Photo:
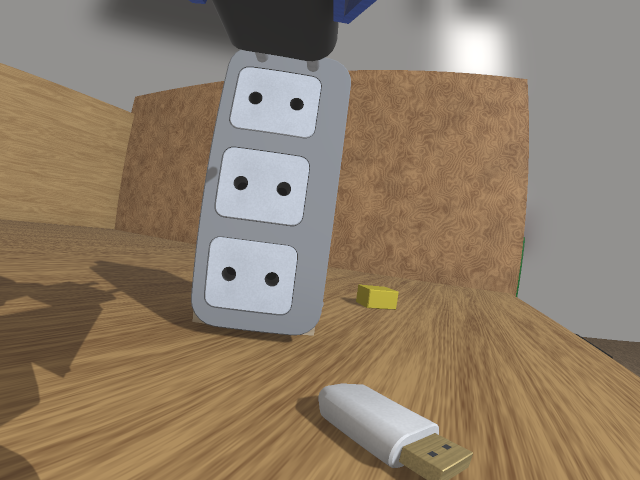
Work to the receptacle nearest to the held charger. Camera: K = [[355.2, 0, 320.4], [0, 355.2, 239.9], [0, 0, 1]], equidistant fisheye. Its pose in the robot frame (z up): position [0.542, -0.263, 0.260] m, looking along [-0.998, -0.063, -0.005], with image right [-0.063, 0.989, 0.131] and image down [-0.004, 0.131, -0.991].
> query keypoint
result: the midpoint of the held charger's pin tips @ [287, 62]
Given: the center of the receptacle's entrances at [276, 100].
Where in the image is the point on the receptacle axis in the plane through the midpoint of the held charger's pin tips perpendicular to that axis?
[280, 67]
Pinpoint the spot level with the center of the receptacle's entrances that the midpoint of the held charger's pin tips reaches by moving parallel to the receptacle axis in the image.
[281, 96]
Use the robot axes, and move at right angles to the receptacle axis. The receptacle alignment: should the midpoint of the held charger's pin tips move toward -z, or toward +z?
-z
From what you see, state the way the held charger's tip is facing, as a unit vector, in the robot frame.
[-1.00, -0.06, 0.00]
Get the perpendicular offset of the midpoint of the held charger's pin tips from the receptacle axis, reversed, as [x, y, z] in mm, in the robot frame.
[0.5, -2.1, -2.5]
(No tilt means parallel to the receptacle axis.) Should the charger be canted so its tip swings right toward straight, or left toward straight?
Left
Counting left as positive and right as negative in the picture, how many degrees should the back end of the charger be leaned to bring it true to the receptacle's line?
-10°
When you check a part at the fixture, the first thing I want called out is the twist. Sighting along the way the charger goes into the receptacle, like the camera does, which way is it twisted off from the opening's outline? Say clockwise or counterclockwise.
clockwise
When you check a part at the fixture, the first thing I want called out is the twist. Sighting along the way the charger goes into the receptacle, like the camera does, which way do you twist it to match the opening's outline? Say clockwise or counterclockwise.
counterclockwise
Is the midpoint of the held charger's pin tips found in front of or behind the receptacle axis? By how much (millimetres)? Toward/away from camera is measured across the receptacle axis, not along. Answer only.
2.5 mm behind
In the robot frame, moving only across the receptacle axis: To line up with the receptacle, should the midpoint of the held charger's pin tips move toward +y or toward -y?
-y
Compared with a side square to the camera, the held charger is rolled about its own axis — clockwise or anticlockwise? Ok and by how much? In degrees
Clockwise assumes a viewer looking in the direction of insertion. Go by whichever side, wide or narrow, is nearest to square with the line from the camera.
25° clockwise
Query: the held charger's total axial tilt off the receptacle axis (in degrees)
10
